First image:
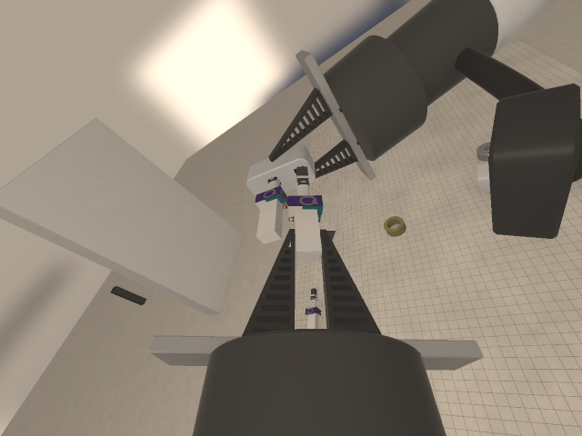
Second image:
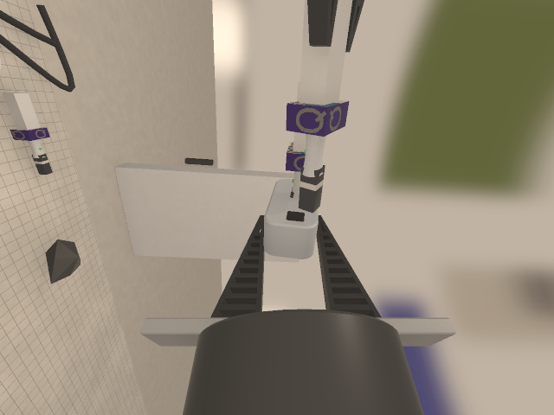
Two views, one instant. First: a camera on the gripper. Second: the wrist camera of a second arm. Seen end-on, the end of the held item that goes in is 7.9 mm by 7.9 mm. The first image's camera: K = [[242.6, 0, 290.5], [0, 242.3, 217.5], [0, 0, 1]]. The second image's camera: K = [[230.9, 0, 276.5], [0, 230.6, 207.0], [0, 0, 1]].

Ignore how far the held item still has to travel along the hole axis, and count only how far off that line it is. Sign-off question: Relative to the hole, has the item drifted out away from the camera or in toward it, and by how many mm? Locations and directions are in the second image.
In toward the camera, 3.6 mm
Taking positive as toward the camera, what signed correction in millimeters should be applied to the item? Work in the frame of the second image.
-3.6 mm
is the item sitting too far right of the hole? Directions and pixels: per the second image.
yes
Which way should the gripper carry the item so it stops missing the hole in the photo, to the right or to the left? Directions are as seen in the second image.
It should carry it to the left.
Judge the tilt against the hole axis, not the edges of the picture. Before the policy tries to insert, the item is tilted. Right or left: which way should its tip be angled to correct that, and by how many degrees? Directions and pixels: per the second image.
Left, 1.6 degrees
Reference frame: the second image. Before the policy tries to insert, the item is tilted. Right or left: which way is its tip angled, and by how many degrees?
Right, 1.6 degrees
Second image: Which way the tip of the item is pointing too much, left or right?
It points too much to the right.
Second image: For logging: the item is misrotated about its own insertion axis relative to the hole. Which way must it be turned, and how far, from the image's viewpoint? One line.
counterclockwise 26.2 degrees
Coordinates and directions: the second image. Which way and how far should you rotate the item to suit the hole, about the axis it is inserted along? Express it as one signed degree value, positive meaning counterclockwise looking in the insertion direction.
+26.2°
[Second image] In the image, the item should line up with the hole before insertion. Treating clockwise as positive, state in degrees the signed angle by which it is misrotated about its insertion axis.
+26.2°
